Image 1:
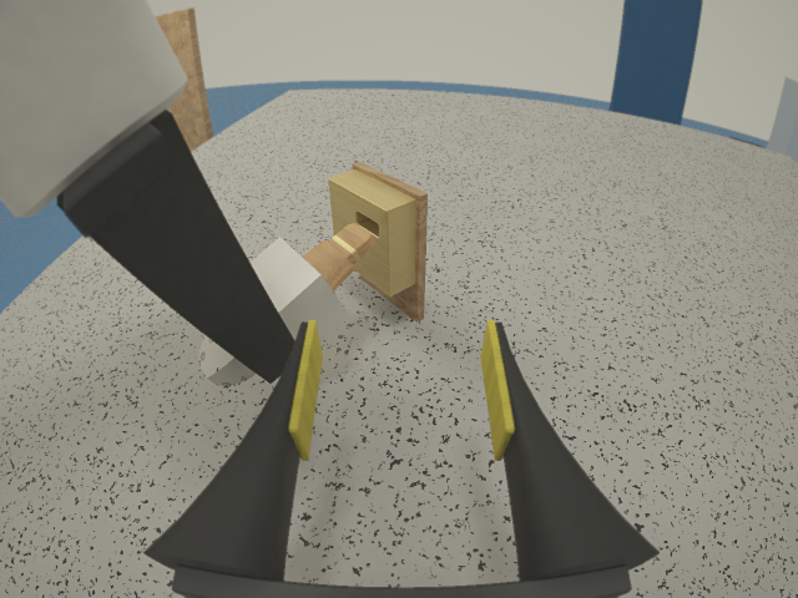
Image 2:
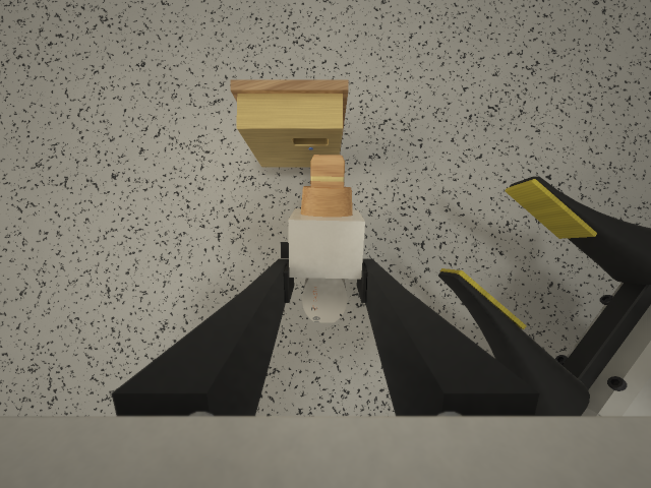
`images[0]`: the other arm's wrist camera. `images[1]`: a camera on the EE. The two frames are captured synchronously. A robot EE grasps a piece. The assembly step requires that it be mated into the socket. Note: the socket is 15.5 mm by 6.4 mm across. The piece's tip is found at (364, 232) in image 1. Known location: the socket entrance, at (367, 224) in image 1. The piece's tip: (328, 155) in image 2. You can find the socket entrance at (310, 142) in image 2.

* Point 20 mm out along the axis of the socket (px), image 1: (326, 241)
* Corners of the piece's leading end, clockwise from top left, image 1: (353, 222), (371, 234), (375, 242), (358, 230)
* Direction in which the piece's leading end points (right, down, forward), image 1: [0.72, -0.66, 0.21]
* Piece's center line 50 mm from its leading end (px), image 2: (325, 262)
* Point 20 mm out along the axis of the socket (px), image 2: (310, 186)
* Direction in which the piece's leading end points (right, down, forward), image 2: [0.02, -0.95, -0.30]
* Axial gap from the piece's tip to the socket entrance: 6.9 mm
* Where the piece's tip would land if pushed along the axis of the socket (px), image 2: (328, 139)
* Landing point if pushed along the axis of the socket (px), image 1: (378, 226)
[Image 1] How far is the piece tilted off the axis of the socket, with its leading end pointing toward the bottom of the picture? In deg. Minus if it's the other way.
-17
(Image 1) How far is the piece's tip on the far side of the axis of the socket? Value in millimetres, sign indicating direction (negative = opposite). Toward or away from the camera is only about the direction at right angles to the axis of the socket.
-7.9
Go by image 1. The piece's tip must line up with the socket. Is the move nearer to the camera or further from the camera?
Further
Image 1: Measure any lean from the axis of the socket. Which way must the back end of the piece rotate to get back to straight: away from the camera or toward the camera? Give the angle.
Toward the camera, 14°
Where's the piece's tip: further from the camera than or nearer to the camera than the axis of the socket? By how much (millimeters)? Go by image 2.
Nearer, 2.6 mm
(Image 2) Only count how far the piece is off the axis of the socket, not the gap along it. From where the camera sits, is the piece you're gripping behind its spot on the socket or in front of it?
In front
